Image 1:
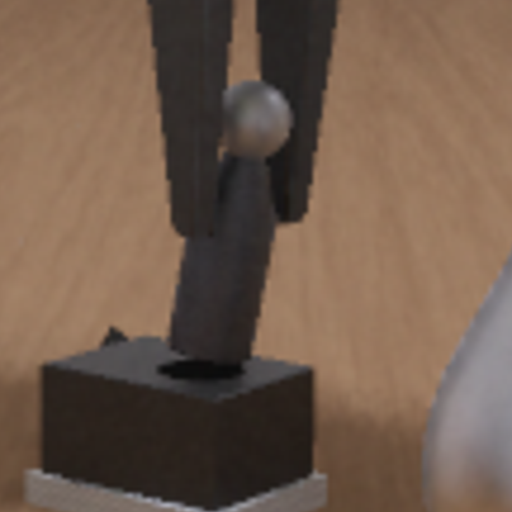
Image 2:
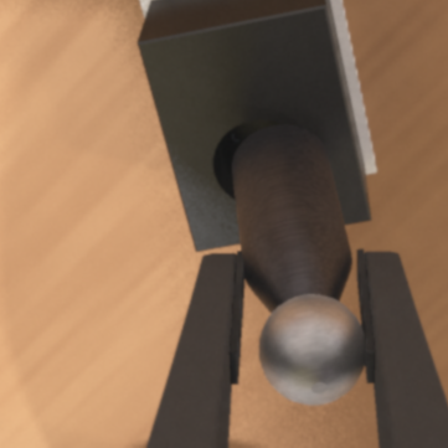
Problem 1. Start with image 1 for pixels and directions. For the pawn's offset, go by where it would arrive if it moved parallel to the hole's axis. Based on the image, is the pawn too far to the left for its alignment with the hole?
No
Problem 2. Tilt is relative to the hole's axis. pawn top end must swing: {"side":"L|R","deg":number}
{"side":"L","deg":9}
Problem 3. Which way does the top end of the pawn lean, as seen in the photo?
Right
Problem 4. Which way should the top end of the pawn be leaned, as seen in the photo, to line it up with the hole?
Left
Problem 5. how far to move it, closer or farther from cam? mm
closer, 3.3 mm
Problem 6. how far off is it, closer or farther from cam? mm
farther, 3.3 mm
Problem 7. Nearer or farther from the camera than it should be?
farther
